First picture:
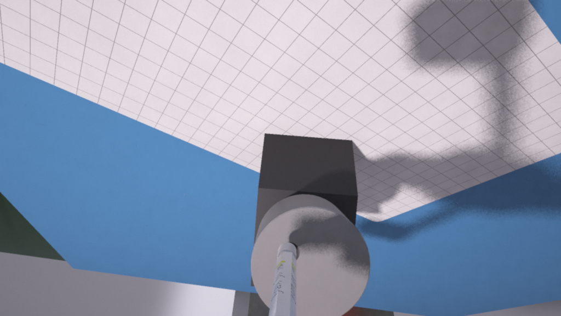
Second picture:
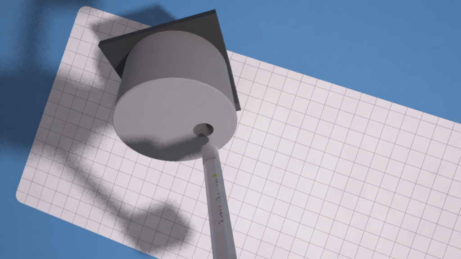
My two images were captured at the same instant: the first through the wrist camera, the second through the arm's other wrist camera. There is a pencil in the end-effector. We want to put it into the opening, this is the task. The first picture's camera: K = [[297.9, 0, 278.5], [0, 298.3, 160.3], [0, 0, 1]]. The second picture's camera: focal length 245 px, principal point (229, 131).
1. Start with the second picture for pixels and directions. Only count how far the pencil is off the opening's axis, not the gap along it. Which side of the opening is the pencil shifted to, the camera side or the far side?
The far side, 4.4 mm.

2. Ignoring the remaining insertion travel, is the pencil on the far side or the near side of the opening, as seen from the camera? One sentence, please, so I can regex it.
It is on the far side.

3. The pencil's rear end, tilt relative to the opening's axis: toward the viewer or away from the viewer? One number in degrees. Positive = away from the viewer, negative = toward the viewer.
-6

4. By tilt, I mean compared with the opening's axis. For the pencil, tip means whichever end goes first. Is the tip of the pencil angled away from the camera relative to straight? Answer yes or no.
yes
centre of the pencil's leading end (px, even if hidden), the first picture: (287, 250)
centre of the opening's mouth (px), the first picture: (289, 252)
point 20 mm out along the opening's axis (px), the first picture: (290, 267)
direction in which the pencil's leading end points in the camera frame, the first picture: [0.06, -0.13, 0.99]
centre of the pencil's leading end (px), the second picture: (209, 149)
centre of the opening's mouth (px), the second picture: (203, 130)
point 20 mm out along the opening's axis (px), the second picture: (205, 159)
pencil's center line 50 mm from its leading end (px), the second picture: (222, 239)
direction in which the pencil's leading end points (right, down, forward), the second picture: [-0.16, -0.68, 0.72]
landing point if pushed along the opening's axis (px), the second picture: (208, 134)
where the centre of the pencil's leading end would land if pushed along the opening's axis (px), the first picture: (286, 243)
